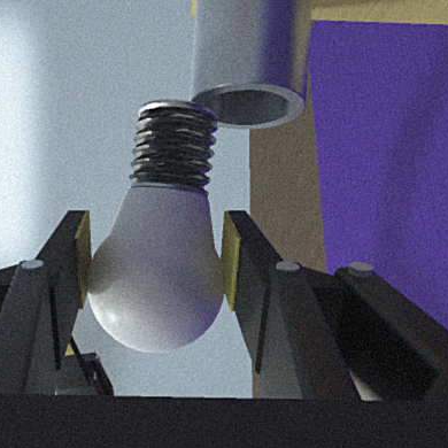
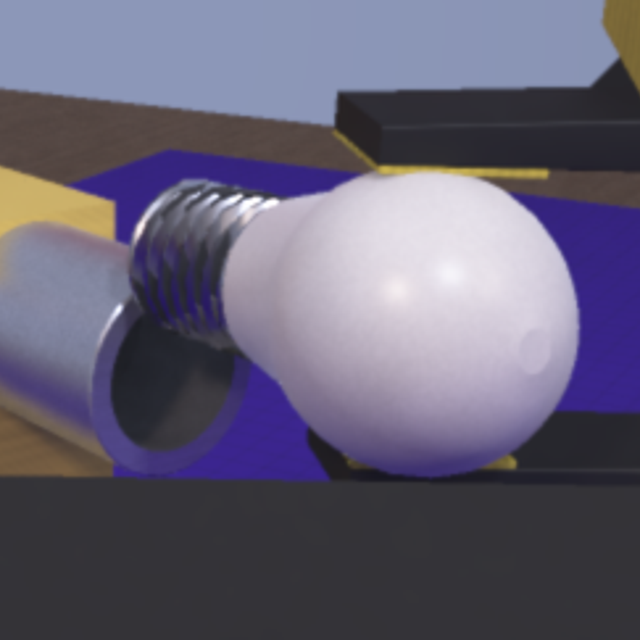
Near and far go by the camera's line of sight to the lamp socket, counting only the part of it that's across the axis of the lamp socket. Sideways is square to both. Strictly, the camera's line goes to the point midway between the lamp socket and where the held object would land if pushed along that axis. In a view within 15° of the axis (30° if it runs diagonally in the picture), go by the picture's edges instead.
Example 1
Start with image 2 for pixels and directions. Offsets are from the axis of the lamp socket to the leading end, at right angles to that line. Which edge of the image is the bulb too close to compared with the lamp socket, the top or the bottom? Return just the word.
top
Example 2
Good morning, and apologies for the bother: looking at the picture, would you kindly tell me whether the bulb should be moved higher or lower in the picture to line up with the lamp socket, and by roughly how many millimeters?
Lower, by 18.8 mm
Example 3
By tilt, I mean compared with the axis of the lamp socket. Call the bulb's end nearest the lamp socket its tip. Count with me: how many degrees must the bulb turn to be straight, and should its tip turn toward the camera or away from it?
4 degrees, toward the camera.
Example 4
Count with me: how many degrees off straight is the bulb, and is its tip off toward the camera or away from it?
4 degrees, away from the camera.
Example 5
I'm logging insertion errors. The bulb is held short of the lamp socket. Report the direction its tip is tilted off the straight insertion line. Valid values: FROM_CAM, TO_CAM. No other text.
FROM_CAM
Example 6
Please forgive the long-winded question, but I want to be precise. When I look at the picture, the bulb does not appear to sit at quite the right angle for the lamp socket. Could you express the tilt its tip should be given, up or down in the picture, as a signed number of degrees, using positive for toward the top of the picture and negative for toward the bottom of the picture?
+2°
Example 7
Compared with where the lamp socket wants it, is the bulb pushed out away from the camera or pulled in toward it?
Pulled in
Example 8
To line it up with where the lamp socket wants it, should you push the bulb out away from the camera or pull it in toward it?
Push out
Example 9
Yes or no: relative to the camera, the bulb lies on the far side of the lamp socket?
No
